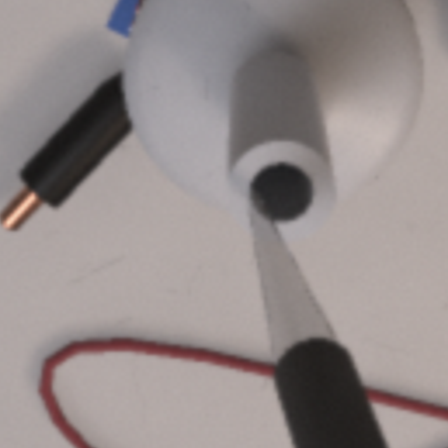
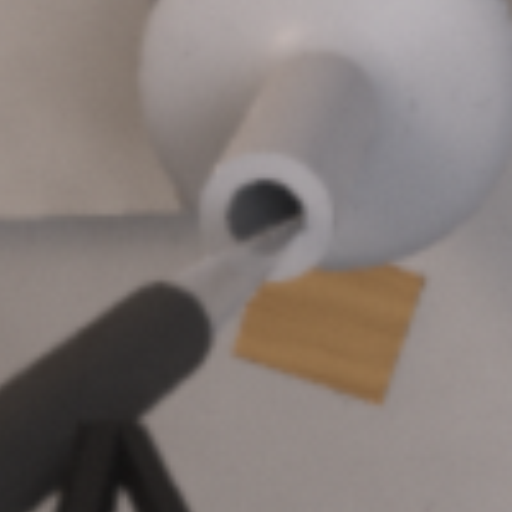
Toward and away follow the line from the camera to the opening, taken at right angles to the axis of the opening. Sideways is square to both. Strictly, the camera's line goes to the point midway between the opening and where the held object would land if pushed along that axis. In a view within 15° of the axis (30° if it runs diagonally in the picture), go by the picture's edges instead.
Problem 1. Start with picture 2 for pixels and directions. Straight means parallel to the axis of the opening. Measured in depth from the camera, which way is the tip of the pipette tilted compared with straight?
Away from the camera

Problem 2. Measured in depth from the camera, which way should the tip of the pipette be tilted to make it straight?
Toward the camera

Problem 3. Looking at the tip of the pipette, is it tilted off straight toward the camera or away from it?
Away

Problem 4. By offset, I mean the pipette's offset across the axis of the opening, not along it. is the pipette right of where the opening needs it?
yes

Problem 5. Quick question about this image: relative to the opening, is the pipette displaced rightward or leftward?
It's displaced rightward.

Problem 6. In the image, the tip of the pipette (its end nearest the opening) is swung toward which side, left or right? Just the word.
right
